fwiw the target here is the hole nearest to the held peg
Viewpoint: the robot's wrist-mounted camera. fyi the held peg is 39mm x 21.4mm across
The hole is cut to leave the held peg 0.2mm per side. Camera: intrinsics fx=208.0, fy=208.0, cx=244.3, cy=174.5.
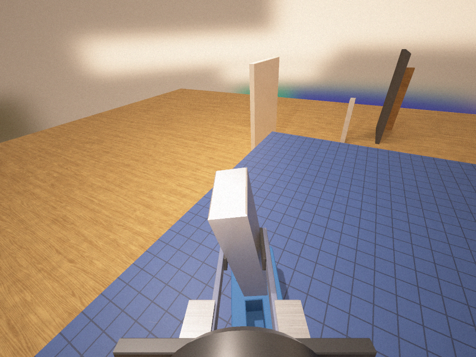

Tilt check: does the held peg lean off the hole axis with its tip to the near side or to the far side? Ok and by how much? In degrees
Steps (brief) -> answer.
Tip at (255, 274)
50 mm back along its center line: (247, 248)
If it were straight, that would be at (254, 240)
The difference has a component of 7.2 px to the near side
At about 1.02 px/mm, that's 7.2 / 1.02 = 7.1 mm
Its upper end leans asin(7.1 / 50) = 8° that way, so its tip points to the far side
Answer: far side, 8°

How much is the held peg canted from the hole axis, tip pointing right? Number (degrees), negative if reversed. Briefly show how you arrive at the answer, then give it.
Tip at (255, 274)
50 mm back along its center line: (247, 248)
If it were straight, that would be at (254, 240)
The difference has a component of 7.5 px left
At about 1.22 px/mm, that's 7.5 / 1.22 = 6.1 mm
Its upper end leans asin(6.1 / 50) = 7° that way, so its tip points right
Answer: 7

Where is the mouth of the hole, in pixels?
(255, 316)

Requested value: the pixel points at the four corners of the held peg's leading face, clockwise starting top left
(245, 256), (264, 254), (266, 294), (245, 295)

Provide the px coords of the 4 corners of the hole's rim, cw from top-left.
(245, 300), (262, 299), (266, 335), (247, 337)

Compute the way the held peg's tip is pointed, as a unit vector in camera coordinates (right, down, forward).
[0.16, 0.73, 0.66]

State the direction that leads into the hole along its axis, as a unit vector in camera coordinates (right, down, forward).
[0.04, 0.83, 0.56]

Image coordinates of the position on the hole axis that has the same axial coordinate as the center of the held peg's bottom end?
(254, 274)

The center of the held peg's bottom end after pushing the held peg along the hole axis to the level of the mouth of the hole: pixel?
(256, 316)
